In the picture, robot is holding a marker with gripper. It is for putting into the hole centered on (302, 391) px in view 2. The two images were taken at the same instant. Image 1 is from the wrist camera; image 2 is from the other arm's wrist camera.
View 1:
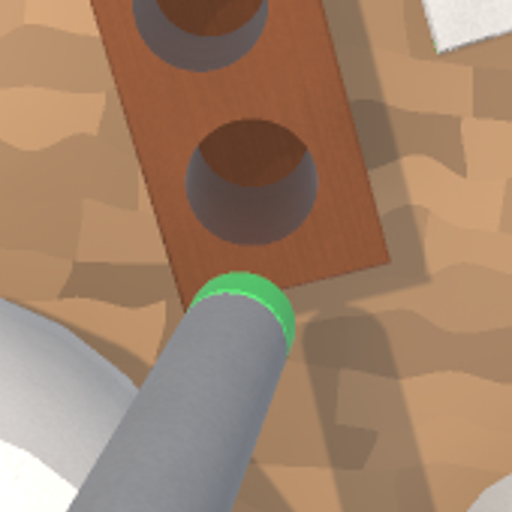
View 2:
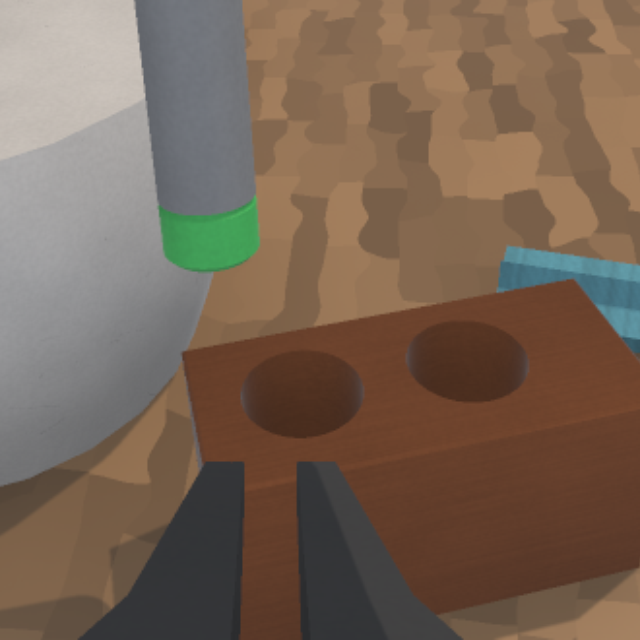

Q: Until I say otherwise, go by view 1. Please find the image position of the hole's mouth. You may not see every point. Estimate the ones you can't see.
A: (251, 183)
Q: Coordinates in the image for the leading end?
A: (243, 320)
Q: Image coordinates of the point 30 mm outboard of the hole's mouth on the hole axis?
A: (249, 246)
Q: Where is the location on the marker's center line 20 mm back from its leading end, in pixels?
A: (213, 383)
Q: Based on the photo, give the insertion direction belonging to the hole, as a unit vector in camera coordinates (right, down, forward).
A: [0.12, -0.27, 0.96]
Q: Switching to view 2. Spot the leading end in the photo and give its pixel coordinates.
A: (212, 252)
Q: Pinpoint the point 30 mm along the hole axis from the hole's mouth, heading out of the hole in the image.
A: (290, 223)
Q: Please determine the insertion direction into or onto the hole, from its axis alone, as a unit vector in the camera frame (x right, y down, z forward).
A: [0.07, 0.85, 0.52]
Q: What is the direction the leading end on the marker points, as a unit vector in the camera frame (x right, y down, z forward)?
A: [0.06, 0.92, 0.38]
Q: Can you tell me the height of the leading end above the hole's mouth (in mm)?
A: 25
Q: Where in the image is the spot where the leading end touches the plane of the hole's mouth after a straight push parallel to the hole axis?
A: (228, 388)
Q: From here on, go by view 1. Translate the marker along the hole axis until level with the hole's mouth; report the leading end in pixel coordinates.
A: (245, 259)
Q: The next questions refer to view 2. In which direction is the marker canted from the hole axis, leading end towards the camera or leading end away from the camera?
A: Towards
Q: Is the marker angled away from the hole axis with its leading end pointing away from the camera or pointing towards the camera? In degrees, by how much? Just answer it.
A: 9 degrees towards
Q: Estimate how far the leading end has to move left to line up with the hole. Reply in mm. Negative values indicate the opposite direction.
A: -11
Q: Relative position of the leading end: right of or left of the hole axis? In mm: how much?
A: 11 mm left
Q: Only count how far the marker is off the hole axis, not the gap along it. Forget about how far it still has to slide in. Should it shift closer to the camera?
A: Yes
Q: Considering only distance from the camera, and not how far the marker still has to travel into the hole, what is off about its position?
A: It is too far from the camera
